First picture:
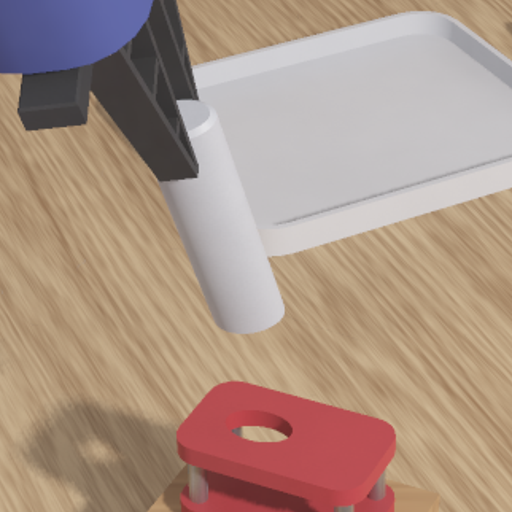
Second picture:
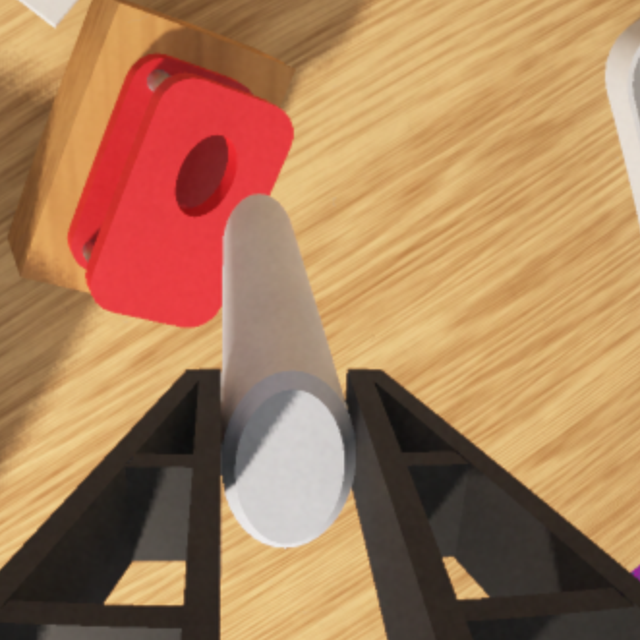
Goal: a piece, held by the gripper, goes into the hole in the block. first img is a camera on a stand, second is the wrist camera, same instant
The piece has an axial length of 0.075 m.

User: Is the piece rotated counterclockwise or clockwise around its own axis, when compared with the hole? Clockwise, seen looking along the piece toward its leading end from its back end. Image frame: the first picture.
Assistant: counterclockwise
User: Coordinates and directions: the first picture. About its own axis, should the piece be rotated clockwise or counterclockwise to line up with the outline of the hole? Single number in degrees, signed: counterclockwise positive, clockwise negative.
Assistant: -22
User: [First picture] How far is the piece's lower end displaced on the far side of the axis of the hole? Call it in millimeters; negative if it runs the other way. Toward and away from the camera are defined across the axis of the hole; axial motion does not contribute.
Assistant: -3
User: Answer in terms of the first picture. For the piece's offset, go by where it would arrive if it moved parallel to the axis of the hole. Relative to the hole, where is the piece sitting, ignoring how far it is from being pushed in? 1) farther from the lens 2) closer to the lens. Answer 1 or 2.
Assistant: 2
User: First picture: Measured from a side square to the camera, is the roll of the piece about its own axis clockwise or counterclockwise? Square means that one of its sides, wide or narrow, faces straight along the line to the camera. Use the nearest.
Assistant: clockwise
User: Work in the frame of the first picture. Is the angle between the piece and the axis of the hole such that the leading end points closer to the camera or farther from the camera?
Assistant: farther
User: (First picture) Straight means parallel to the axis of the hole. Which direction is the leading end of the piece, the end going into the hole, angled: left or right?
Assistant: right
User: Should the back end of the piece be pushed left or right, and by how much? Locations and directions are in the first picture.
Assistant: Right, 11°
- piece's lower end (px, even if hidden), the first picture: (250, 316)
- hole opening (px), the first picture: (258, 426)
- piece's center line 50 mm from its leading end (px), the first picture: (202, 190)
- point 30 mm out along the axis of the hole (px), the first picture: (255, 330)
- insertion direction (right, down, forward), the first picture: [0.00, 0.81, 0.59]
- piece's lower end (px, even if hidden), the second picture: (258, 244)
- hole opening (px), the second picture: (206, 176)
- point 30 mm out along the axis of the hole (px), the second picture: (261, 231)
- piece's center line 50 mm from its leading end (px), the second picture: (274, 358)
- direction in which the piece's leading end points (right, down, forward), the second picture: [0.00, -0.36, 0.93]
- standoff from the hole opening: 37 mm
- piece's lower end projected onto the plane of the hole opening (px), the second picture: (190, 174)
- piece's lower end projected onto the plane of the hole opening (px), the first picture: (254, 434)
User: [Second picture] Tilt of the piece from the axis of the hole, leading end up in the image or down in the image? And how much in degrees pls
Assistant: down, 10°
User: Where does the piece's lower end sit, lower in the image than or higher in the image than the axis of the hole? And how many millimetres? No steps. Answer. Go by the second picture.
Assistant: higher, 1 mm
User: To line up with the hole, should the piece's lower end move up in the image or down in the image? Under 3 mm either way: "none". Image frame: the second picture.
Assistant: none
